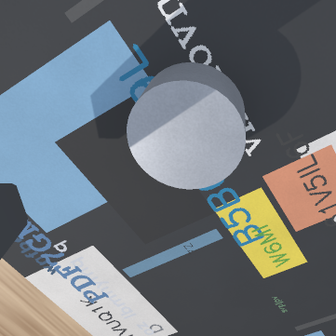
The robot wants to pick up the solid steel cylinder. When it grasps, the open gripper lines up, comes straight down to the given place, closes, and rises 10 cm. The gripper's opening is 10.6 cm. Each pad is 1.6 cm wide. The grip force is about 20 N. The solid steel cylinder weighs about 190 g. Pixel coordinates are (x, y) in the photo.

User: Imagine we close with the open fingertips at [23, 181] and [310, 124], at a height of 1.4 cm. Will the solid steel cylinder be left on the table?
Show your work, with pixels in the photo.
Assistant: Way in: clear.
The fingers overlap it by 0.7 cm from their tips.
Width at the pads: 3.7 cm
Once gripped, the pads press on it head-on.
Weight: about 190 g
Center of mass: [190, 126], 0.7 cm horizontally from the middle of where it's gripped
The pads can hold that.
Answer: No
